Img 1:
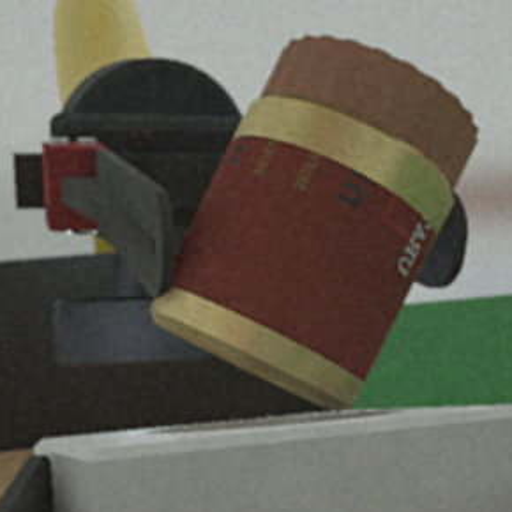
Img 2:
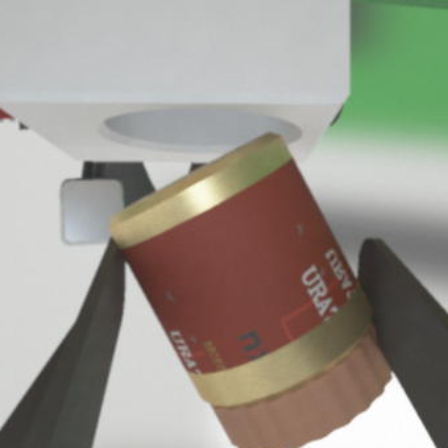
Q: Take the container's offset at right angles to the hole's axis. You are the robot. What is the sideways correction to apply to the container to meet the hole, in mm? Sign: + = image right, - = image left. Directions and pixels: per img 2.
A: +2.0 mm

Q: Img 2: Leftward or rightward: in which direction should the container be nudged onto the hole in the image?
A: Rightward

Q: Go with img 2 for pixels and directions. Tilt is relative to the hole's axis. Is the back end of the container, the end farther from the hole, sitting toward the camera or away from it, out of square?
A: Away from it

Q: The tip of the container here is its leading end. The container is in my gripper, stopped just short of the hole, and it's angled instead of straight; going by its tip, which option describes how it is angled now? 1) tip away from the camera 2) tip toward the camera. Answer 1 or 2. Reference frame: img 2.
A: 2

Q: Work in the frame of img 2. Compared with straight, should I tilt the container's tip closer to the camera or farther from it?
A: Farther from the camera.

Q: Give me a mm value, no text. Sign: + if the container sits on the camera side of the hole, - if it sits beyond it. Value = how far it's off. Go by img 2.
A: 8.4

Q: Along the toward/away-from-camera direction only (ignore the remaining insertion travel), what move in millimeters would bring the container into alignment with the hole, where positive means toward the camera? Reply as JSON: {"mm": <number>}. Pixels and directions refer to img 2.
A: {"mm": -8.4}

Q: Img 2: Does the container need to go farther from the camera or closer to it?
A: Farther from the camera, by 8.4 mm.

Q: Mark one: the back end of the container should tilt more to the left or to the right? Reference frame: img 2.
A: left

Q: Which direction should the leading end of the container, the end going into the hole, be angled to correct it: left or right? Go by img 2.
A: right

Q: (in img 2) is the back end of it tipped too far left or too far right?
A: right
